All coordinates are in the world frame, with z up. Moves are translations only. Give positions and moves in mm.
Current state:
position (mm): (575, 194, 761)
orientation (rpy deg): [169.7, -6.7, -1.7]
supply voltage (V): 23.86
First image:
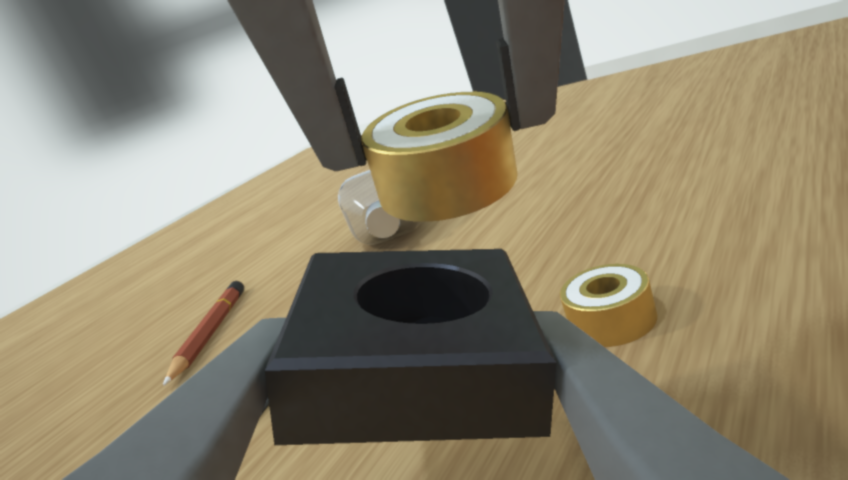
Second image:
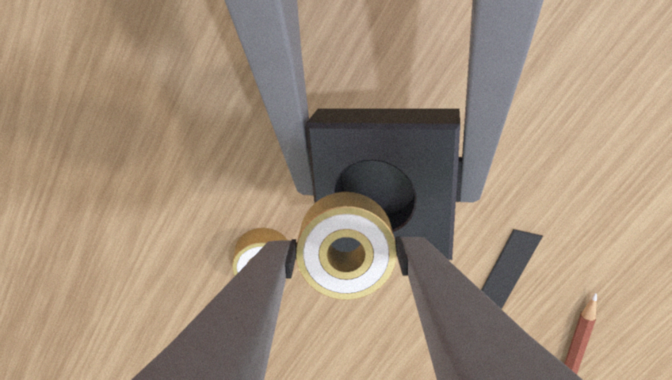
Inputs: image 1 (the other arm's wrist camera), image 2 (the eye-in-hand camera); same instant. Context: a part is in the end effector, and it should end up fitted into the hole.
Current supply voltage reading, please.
23.86 V

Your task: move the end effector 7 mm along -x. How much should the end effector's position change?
(-7, 0, 0)
